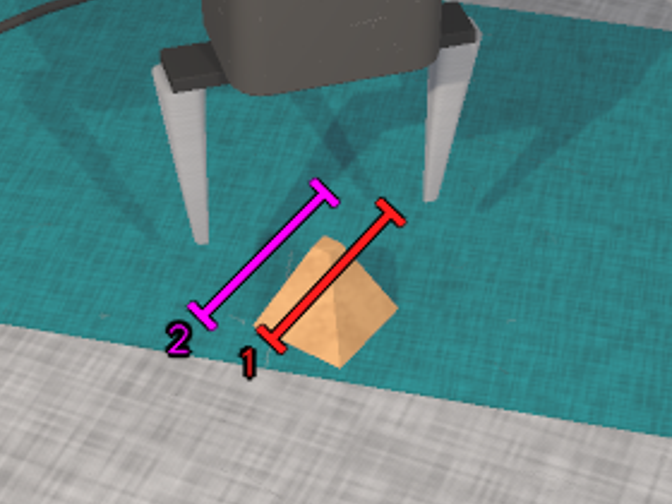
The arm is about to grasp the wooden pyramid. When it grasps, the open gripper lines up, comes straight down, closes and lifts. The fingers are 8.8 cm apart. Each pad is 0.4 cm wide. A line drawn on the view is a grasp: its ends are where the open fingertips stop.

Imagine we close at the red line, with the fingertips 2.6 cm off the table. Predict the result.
It's held firmly, and lifts cleanly.
